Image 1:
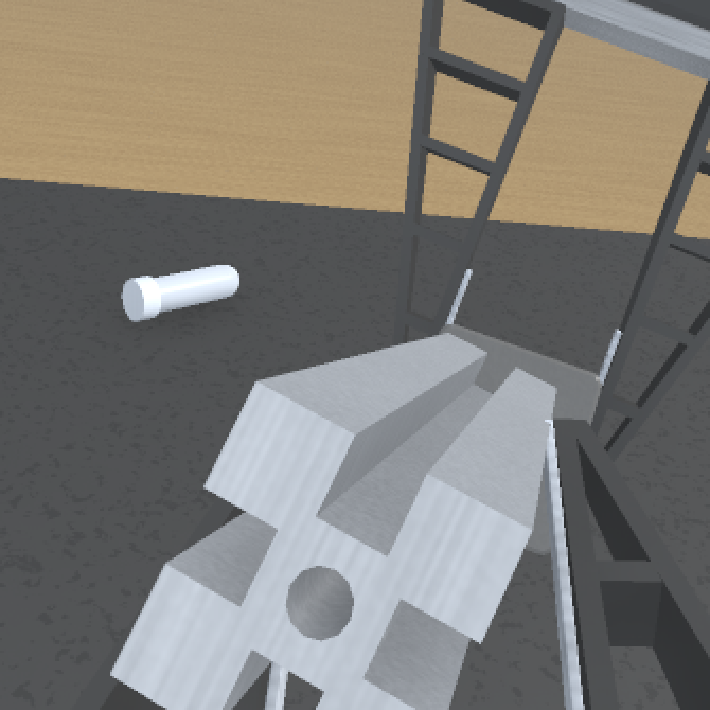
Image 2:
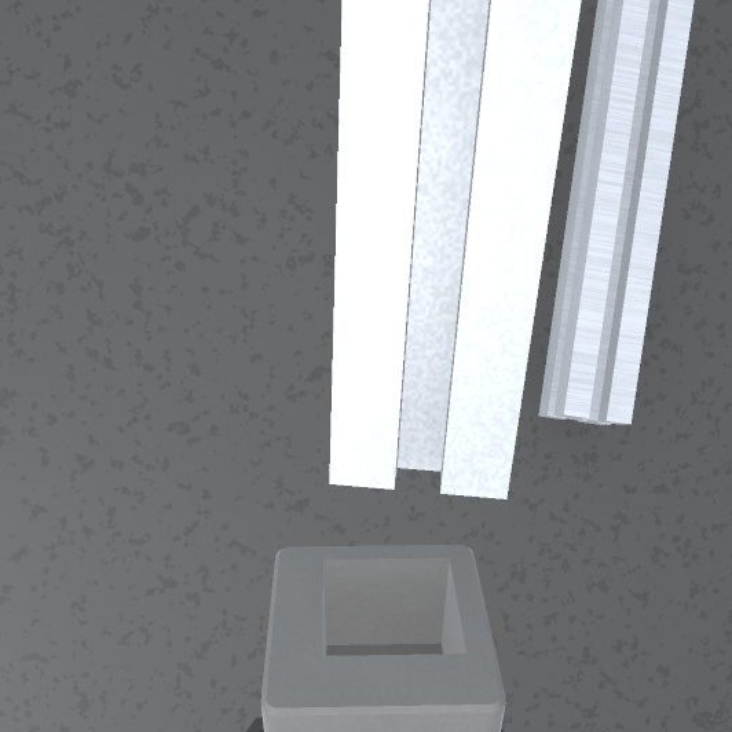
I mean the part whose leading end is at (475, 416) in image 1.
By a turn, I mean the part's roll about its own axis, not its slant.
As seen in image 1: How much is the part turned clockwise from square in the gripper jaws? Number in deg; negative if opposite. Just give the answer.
25
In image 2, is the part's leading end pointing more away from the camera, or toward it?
Away
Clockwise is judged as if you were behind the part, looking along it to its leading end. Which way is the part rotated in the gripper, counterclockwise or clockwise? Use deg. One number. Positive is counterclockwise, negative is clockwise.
-25
